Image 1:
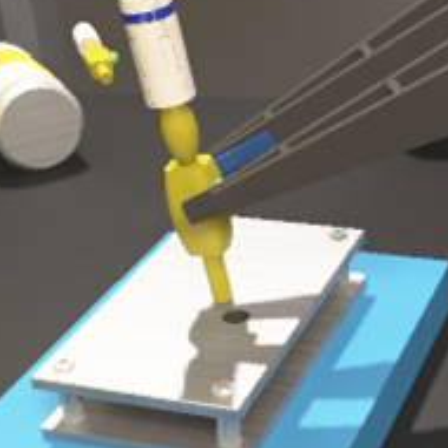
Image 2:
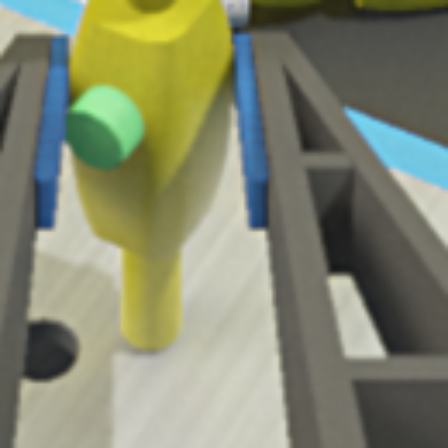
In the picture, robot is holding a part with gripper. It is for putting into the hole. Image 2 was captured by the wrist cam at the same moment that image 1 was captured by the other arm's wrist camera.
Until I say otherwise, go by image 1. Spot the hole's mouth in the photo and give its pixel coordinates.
[236, 316]

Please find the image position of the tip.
[223, 297]

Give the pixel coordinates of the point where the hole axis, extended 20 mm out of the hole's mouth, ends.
[228, 238]

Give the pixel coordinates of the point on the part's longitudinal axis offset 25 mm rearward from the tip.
[198, 203]

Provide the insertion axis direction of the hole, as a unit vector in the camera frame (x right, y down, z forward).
[0.05, 0.83, 0.55]

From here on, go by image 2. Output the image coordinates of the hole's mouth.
[42, 349]

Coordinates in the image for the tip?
[151, 328]

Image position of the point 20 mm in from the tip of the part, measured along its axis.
[151, 150]

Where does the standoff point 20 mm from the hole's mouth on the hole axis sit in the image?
[32, 196]

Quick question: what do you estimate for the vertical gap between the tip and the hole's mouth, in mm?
0

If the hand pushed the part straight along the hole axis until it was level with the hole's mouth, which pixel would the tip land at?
[151, 331]

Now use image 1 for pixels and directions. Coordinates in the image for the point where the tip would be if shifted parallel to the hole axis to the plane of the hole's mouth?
[223, 299]

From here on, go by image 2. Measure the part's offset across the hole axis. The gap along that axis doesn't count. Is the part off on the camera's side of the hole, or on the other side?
the other side

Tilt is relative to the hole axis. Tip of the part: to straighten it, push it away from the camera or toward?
Away

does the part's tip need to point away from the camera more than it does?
yes

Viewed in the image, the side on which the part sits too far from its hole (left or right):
Right

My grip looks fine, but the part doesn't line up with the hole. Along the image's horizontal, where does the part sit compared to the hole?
To the right of it.

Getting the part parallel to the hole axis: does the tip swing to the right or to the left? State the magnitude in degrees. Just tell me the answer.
0°

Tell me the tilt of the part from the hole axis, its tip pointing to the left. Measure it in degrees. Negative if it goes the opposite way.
0

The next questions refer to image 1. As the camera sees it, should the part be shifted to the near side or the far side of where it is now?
the near side
